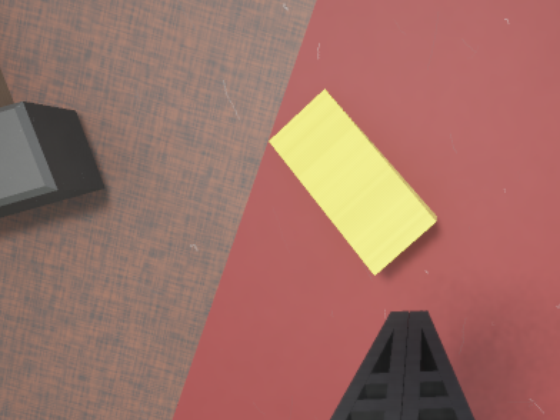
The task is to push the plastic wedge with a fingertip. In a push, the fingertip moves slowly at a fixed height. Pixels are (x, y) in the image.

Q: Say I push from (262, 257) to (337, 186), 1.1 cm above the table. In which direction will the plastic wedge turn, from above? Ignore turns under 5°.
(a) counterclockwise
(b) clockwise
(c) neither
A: b
